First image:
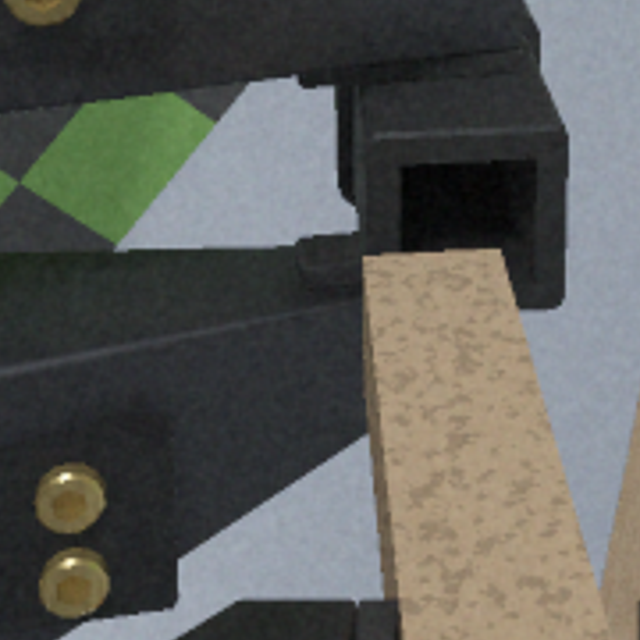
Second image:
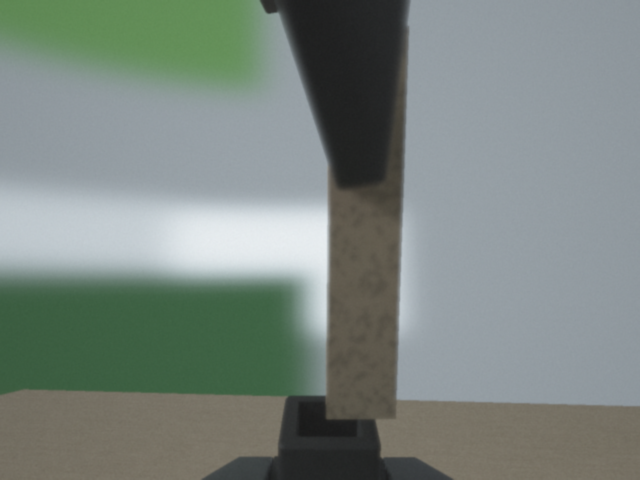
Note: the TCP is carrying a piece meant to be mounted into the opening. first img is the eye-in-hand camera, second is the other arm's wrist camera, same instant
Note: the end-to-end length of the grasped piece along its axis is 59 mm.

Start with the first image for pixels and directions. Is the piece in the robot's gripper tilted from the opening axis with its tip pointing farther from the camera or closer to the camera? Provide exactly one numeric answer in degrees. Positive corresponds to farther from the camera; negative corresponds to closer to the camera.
0
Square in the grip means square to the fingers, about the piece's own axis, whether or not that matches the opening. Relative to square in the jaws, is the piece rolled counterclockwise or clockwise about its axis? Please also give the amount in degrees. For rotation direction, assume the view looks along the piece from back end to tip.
1° clockwise
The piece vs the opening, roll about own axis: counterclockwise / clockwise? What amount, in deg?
0°
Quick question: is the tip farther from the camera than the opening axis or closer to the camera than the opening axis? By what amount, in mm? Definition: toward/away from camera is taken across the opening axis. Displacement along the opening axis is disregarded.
4 mm farther
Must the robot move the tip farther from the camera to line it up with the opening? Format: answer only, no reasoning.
no
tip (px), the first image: [431, 314]
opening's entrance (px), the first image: [467, 225]
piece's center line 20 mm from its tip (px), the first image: [459, 469]
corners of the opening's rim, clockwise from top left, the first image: [399, 165], [536, 158], [534, 284], [399, 292]
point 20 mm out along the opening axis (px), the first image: [501, 357]
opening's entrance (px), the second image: [328, 418]
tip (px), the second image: [358, 401]
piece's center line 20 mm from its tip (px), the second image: [360, 287]
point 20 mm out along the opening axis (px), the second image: [329, 311]
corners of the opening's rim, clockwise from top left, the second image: [298, 401], [357, 401], [363, 437], [295, 436]
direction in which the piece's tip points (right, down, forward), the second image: [-0.01, 0.99, 0.14]
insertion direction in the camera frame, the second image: [-0.01, 0.99, 0.14]
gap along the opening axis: 5 mm
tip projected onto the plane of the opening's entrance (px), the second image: [357, 429]
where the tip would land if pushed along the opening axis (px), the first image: [425, 282]
